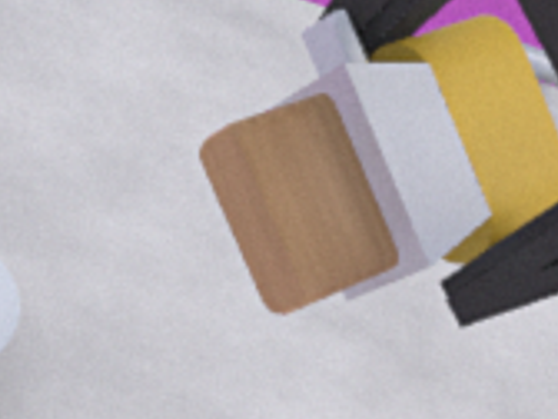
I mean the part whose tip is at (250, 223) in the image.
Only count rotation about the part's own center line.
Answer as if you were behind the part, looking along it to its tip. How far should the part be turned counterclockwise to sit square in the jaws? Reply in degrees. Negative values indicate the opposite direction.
-8
